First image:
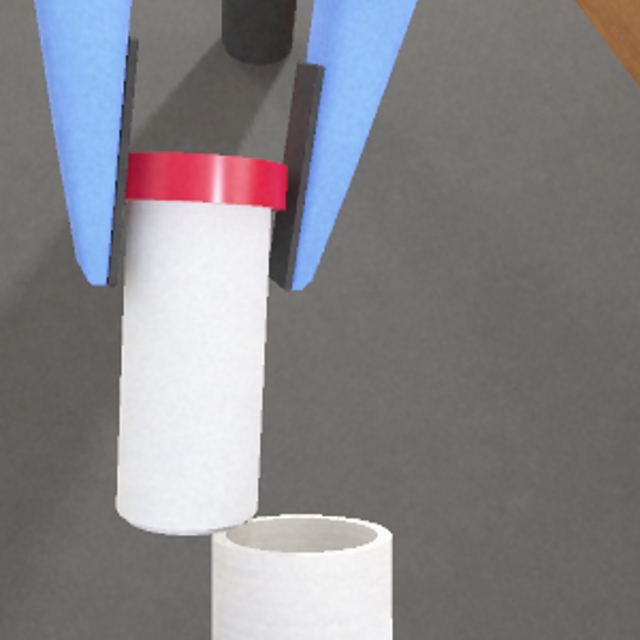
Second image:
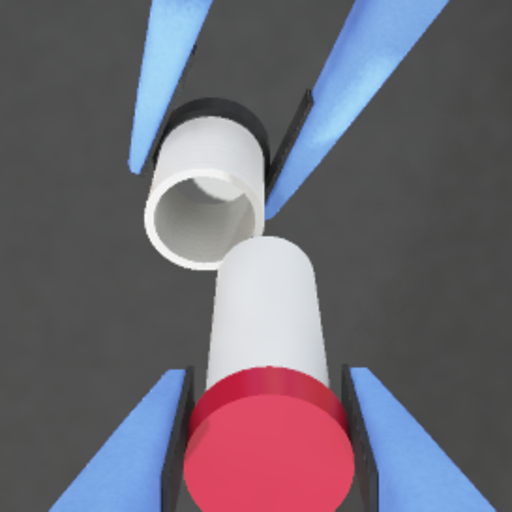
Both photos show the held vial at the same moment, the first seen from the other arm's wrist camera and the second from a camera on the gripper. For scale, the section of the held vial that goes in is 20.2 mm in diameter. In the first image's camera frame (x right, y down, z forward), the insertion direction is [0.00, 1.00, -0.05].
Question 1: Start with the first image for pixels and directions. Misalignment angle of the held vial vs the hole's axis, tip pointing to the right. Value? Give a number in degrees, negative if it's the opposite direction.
-2
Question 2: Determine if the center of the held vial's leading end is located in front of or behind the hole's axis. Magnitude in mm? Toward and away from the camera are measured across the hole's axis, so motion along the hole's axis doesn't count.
8 mm behind
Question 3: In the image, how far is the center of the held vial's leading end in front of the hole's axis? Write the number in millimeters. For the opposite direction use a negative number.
-8
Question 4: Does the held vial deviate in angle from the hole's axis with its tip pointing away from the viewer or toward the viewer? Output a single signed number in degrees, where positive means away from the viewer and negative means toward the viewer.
7
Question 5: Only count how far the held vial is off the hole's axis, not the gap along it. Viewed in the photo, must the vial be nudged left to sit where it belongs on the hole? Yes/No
No
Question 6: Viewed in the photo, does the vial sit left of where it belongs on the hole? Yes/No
Yes
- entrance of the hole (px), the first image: (301, 533)
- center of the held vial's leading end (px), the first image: (187, 513)
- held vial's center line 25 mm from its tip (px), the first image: (194, 341)
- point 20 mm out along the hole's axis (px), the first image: (301, 386)
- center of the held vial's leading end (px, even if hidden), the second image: (265, 277)
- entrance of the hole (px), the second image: (204, 220)
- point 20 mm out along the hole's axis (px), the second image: (196, 284)
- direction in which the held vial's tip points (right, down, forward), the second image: [-0.01, -0.25, 0.97]
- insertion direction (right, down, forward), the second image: [-0.01, -0.37, 0.93]
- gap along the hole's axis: 1 mm
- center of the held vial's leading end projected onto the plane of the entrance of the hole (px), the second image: (265, 273)
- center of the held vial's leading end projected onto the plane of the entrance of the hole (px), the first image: (187, 522)
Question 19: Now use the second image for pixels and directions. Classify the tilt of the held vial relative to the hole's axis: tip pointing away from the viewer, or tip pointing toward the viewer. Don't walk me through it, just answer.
away
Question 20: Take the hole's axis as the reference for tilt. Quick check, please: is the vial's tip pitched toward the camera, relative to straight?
No
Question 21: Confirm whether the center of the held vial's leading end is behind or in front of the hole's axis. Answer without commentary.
behind
